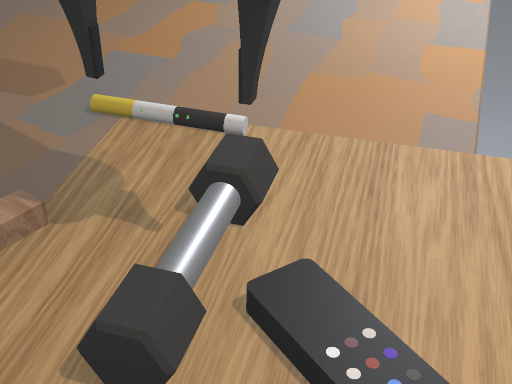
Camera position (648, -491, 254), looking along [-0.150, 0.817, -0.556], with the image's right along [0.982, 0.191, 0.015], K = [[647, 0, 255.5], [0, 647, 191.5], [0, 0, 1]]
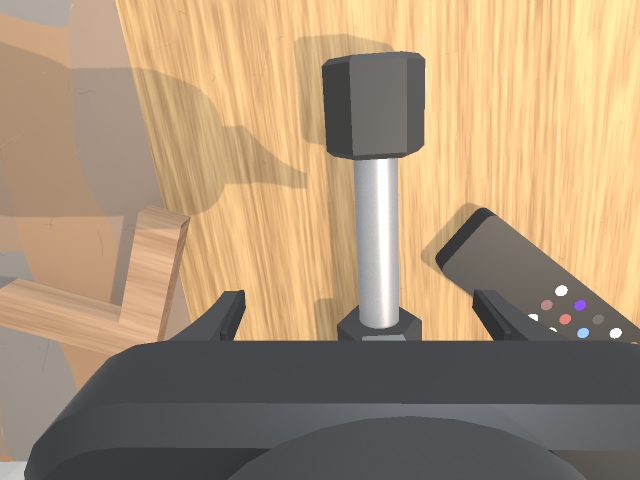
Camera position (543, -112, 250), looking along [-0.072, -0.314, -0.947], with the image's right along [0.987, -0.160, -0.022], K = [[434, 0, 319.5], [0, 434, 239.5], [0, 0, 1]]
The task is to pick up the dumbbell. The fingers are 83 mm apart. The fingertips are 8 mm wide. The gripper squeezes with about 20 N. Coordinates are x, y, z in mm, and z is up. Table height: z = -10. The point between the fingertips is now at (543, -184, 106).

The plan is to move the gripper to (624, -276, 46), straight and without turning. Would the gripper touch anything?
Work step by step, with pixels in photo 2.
Path of the gripper's tip: (358, 298) to (520, 378)
Height above the table: 116 mm to 56 mm
Nothing is in the way.
Answer: No.
